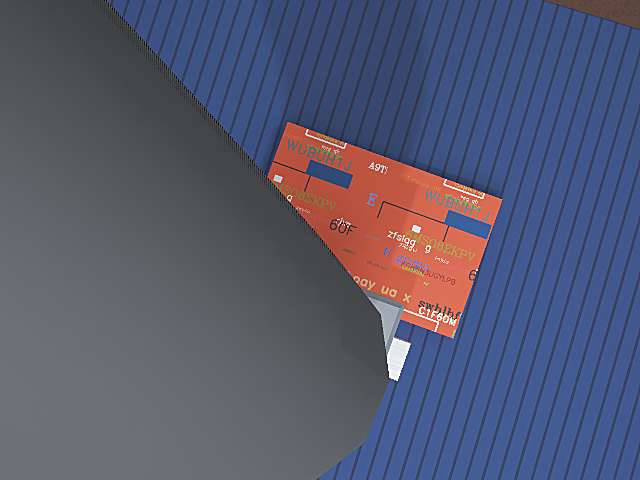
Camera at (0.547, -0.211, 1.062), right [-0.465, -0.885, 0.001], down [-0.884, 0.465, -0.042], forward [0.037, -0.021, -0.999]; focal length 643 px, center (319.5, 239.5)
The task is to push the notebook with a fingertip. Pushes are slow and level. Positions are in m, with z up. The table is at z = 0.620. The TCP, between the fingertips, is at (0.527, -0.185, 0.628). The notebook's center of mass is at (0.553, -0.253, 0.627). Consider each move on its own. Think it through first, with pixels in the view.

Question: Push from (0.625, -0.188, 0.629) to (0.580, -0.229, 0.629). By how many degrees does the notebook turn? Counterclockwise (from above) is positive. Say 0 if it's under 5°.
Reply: Center of mass: (369, 229)
Path: (235, 180) to (320, 211)
The line of the push goes through the center of mass.
That leaves almost no lever to turn it.
Answer: 0

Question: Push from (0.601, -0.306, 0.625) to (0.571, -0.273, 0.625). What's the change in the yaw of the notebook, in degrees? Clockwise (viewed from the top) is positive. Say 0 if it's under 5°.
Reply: Center of mass: (369, 229)
Path: (405, 132) to (383, 192)
Looking along the push, its line passes 0.001 m left of the center of mass.
That leaves almost no lever to turn it.
Answer: 0

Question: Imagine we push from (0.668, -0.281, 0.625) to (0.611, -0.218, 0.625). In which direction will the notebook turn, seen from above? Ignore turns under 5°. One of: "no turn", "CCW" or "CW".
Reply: Center of mass: (369, 229)
Path: (327, 63) to (284, 179)
Looking along the push, its line passes 0.066 m right of the center of mass.
Pushing on the right turns it counterclockwise.
Answer: CCW

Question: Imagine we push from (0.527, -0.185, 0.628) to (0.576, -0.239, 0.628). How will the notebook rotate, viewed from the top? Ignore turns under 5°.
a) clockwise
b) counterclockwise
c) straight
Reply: Center of mass: (369, 229)
Path: (299, 311) to (336, 209)
Looking along the push, its line passes 0.026 m left of the center of mass.
Pushing on the left turns it clockwise.
Answer: a
